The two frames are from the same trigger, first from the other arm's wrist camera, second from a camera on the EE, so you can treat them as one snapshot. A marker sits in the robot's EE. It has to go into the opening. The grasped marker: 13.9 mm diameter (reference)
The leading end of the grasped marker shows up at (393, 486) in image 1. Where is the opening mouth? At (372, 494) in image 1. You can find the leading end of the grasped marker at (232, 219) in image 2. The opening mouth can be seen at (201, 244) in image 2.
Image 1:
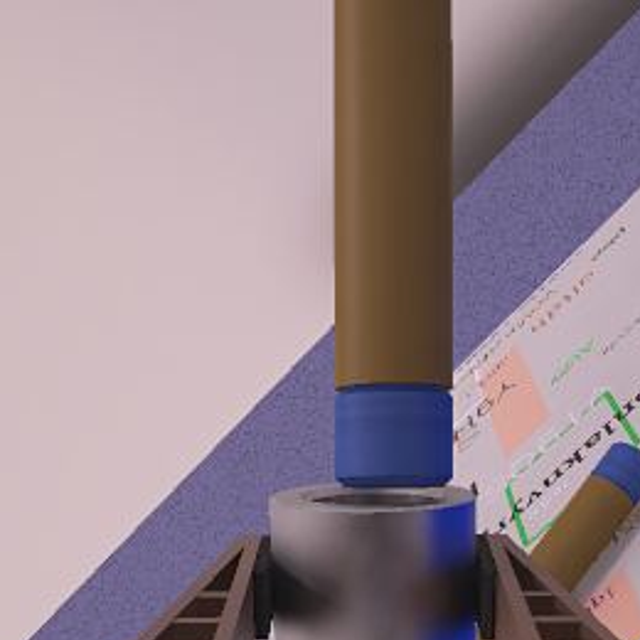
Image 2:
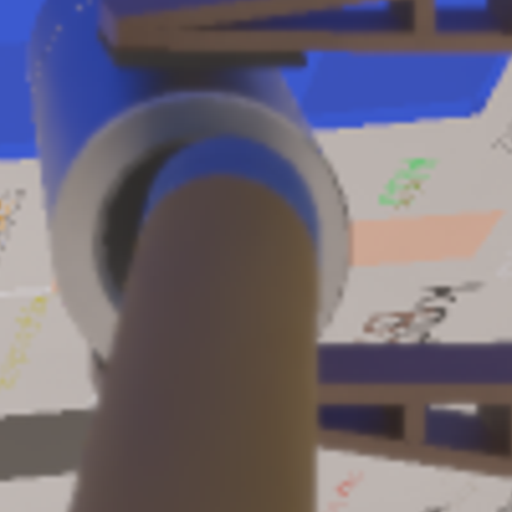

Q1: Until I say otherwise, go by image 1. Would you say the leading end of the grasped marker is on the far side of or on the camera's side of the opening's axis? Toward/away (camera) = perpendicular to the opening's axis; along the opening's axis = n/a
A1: Camera's side
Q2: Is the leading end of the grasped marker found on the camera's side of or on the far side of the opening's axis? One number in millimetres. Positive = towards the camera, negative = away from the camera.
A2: 2
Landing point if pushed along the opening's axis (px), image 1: (394, 496)
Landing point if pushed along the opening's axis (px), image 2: (231, 214)
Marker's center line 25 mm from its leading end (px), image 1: (393, 272)
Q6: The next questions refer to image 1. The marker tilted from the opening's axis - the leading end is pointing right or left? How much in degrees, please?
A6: 0.7° left
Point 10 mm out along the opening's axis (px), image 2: (215, 290)
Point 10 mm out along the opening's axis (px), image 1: (371, 410)
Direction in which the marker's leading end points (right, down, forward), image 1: [0.00, 1.00, 0.04]
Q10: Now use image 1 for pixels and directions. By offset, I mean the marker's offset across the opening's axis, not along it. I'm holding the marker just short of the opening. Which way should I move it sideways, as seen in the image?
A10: Left.
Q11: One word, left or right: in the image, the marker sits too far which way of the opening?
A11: right
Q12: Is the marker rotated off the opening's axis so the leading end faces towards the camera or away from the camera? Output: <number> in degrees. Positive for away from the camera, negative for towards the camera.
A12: -9.6
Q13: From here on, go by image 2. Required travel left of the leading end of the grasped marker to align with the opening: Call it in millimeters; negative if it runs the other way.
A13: 3
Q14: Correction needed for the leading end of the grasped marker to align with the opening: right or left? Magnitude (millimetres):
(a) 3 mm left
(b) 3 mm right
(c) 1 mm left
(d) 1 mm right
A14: a
